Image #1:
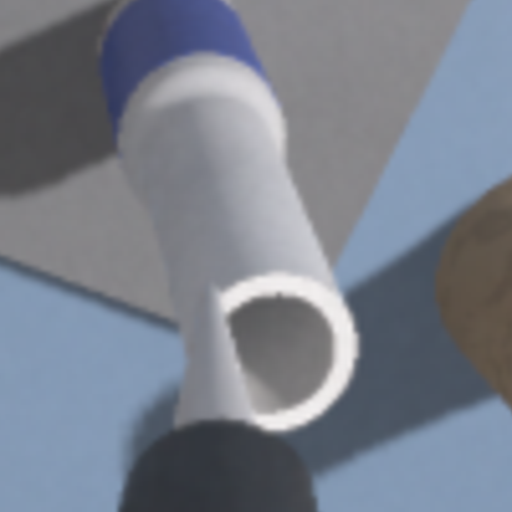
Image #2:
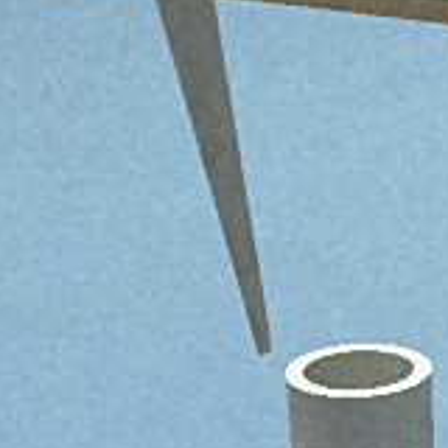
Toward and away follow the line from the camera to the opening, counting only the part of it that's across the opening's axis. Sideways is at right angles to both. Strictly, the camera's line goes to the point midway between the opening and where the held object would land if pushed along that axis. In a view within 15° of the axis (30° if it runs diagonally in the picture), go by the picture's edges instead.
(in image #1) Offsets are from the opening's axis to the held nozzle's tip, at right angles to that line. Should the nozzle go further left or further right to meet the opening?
right
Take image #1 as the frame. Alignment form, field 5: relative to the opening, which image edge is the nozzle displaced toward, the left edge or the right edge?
Left edge
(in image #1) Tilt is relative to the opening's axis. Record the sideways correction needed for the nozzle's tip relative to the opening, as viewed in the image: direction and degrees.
Left, 3°
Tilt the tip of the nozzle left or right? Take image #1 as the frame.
Left
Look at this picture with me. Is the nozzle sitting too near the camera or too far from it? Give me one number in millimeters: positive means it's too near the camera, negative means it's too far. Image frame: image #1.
+7.0 mm
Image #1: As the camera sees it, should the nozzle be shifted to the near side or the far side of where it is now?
the far side
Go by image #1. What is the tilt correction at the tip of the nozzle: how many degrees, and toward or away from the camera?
7° toward the camera
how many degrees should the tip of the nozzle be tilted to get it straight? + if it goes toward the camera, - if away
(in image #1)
+7°
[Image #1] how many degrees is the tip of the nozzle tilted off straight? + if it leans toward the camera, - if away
-7°
